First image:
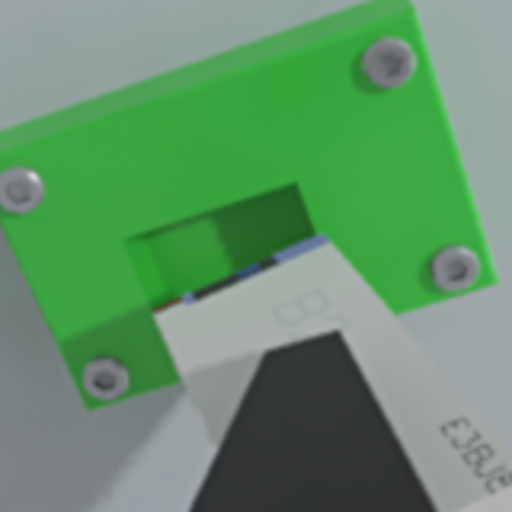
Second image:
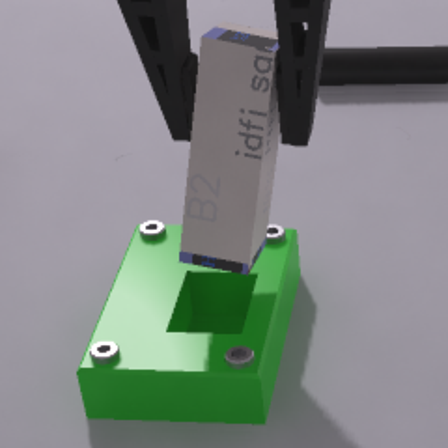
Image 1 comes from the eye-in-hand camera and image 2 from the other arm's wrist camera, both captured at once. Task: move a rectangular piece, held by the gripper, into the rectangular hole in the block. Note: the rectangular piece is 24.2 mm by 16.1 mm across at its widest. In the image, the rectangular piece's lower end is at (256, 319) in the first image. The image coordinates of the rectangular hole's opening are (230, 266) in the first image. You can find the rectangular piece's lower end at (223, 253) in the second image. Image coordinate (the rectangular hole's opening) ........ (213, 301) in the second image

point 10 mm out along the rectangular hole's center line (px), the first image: (228, 297)
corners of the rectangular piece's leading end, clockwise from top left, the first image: (151, 309), (322, 233), (353, 329), (191, 403)
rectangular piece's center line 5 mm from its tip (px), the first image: (268, 339)
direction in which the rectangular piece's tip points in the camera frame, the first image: [-0.30, -0.39, 0.87]
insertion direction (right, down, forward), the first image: [0.02, -0.35, 0.94]
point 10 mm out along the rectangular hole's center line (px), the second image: (208, 267)
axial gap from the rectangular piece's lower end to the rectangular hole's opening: 1.2 cm
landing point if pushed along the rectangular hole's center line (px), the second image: (228, 295)
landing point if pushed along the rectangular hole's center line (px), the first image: (256, 280)
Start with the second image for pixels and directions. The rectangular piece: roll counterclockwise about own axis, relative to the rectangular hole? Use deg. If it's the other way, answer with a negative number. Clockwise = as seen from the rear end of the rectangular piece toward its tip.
-1.4
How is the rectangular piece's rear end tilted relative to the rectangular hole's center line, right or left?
right
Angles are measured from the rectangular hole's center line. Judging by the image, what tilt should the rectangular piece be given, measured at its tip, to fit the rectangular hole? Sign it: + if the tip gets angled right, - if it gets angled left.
13.0°
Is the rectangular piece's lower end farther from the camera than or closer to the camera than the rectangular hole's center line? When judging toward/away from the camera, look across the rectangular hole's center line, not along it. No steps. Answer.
farther
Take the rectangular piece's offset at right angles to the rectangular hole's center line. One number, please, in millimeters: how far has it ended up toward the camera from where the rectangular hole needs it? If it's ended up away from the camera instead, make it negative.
-2 mm
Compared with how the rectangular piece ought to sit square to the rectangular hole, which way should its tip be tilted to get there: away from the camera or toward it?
Away from the camera
